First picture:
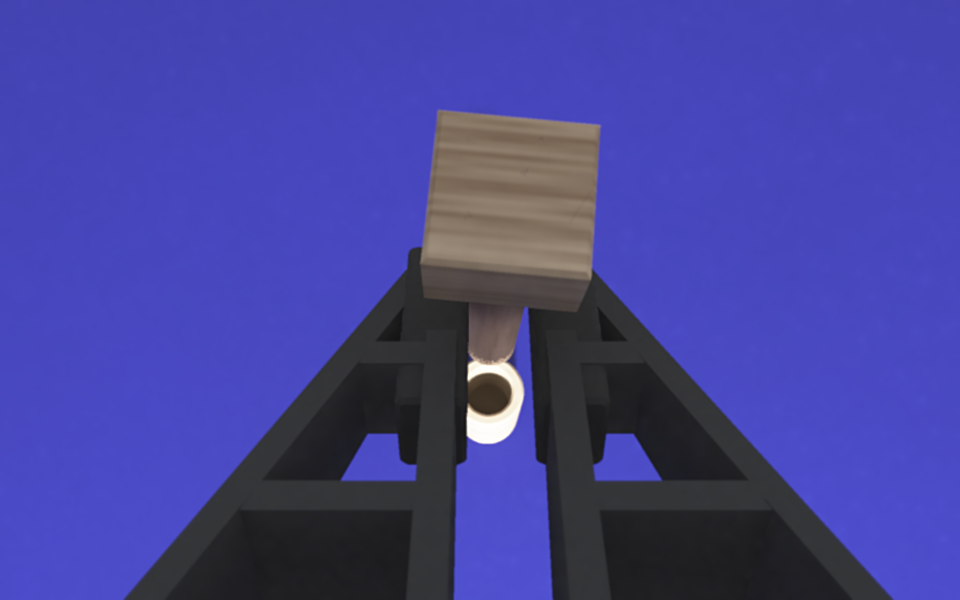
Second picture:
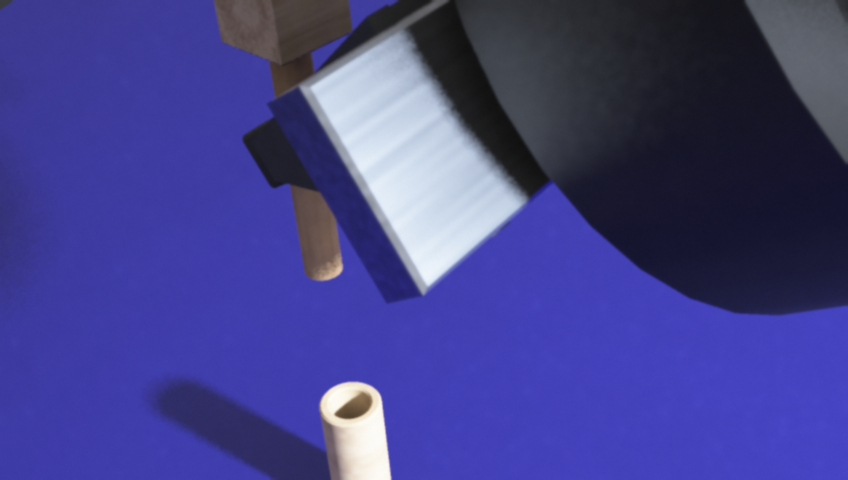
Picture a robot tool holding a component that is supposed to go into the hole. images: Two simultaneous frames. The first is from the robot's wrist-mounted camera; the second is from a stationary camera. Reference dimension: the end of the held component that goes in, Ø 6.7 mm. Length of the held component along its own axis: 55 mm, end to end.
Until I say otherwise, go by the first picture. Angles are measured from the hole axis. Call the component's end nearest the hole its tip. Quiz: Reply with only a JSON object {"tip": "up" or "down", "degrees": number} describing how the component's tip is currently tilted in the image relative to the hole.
{"tip": "down", "degrees": 2}
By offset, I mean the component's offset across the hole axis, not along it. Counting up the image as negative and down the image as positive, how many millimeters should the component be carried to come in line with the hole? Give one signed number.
+1.9 mm
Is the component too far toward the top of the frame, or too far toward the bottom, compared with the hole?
Too far toward the top
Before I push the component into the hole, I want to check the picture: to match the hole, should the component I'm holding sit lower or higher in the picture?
lower
